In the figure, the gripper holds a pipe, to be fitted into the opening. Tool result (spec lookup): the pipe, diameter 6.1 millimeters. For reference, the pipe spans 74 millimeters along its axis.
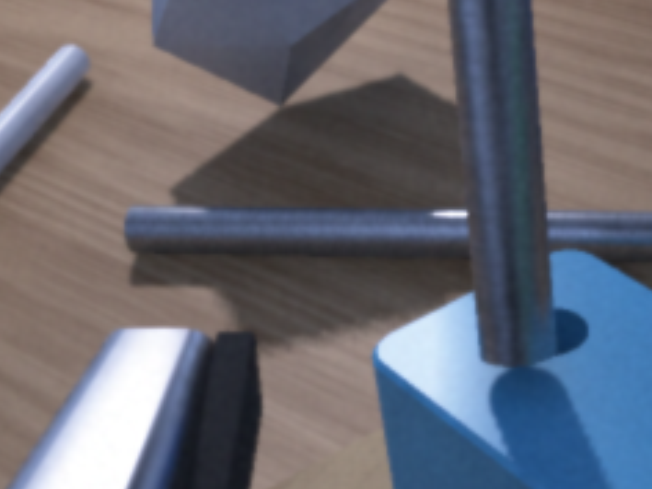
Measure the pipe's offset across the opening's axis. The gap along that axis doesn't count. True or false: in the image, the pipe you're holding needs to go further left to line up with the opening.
False

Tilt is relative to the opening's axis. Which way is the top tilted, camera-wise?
Away from the camera.

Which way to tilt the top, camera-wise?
Toward the camera.

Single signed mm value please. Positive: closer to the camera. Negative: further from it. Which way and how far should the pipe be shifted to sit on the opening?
-5.5
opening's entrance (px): (546, 331)
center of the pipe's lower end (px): (518, 353)
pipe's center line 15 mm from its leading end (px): (503, 166)
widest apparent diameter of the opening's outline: 85 px
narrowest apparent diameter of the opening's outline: 50 px
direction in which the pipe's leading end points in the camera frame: [0.09, 0.93, 0.35]
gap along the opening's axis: 2.1 mm
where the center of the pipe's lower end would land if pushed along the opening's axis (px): (520, 374)
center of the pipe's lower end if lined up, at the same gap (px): (545, 310)
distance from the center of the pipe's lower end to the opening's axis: 6.0 mm
